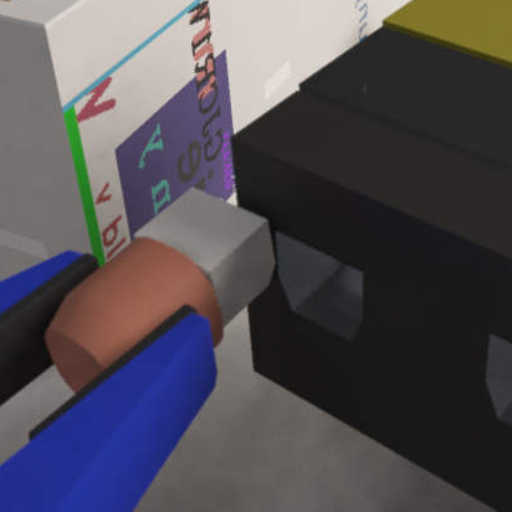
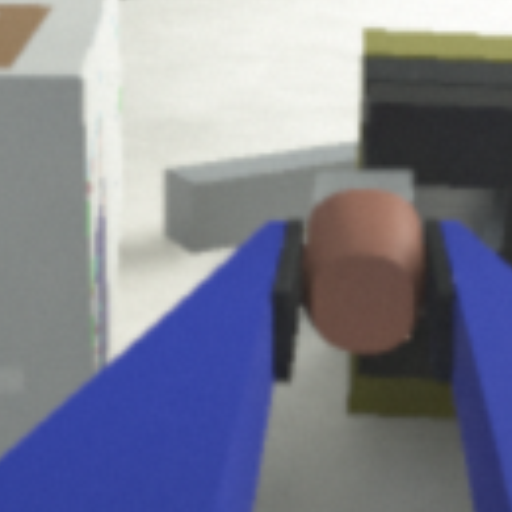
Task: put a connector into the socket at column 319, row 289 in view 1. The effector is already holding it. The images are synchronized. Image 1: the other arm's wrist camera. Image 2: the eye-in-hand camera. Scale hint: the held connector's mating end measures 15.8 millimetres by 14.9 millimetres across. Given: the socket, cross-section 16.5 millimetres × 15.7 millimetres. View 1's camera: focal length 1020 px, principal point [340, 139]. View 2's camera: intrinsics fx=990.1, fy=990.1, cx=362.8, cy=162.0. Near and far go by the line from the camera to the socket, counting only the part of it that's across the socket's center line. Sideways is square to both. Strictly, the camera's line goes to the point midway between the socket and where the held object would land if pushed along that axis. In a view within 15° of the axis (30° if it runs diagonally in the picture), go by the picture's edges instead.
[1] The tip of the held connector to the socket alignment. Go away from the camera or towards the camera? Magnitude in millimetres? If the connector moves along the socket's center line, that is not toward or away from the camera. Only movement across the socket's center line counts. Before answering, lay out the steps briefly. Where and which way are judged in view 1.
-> View 1: tip at [237, 237], socket at [319, 289]
View 2: tip at [363, 212], socket at [455, 231]
Let g be the gap along the axis, d the offset away from view 1's camera, and s the offset downward in view 1
s ≈ -14.6 mm
In view 1 it looks 4.2 mm out along the axis: 0.82 g + 0.57 d + 0.03 s = 4.2
In view 2 it looks -14.3 mm across the axis (right is positive): -0.82 d + 0.57 s = -14.3
Solving: g = 0.6 mm, d = 7.3 mm
So: towards, 7.3 mm
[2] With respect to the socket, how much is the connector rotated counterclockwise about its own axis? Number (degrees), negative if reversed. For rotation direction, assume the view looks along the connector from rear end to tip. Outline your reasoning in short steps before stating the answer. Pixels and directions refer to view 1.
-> Across its tip, its midline runs from [201, 221] to [275, 254]
Matched to the socket, that would run from [201, 219] to [275, 256]
So it's rolled about 2° counterclockwise
So: 2
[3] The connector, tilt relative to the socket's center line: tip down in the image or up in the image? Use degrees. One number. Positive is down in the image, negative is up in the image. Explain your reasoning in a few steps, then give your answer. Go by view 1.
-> Tip at [237, 237]
30 mm back along its center line: [99, 360]
If it were straight, that would be at [96, 350]
The difference has a component of 9.2 px down in the image
At about 7.06 px/mm, that's 9.2 / 7.06 = 1.3 mm
Its rear end leans asin(1.3 / 30) = 2° that way, so its tip points up in the image
So: -2
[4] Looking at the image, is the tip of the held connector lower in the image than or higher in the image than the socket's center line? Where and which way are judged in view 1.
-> higher
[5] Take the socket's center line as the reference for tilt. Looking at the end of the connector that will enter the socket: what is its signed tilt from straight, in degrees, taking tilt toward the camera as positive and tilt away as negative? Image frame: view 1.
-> 3°
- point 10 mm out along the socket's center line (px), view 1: [278, 327]
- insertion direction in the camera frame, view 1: [0.60, -0.47, 0.65]
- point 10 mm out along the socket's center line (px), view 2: [460, 252]
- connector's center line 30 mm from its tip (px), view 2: [363, 294]
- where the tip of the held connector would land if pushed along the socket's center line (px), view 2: [363, 211]
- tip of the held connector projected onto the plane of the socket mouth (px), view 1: [240, 235]
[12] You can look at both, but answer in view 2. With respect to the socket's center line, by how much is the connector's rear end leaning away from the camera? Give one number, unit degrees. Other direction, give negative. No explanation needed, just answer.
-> 4
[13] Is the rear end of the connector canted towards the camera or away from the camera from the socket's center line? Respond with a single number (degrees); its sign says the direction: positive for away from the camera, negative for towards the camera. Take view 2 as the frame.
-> 4
